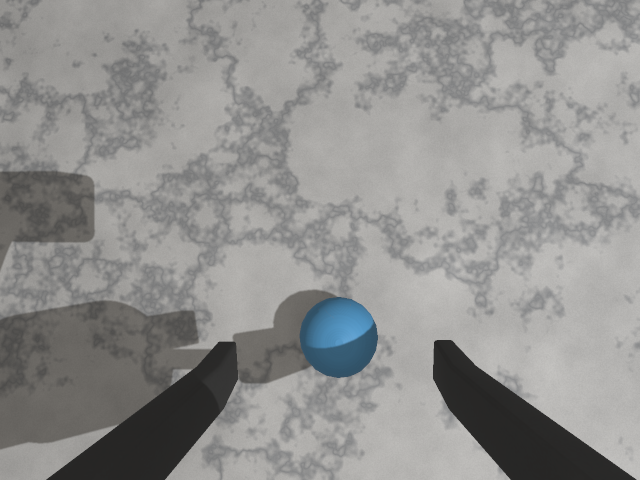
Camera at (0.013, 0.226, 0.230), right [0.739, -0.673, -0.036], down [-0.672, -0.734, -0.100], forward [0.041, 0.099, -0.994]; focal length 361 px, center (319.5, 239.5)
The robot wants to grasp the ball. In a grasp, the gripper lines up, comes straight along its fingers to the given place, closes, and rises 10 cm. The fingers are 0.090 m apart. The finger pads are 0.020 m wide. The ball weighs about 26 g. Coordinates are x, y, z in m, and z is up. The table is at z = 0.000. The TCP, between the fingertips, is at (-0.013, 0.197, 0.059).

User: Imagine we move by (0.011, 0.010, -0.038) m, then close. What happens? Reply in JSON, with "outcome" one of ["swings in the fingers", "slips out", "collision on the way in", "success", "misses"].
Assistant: {"outcome": "success"}

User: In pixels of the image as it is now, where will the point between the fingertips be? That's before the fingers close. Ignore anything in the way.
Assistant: (336, 318)

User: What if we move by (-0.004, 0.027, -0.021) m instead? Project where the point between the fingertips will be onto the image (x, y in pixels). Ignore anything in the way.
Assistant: (293, 316)

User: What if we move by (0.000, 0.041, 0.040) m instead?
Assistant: (257, 298)

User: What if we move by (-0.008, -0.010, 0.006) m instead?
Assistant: (336, 394)

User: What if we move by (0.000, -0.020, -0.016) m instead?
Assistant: (361, 384)
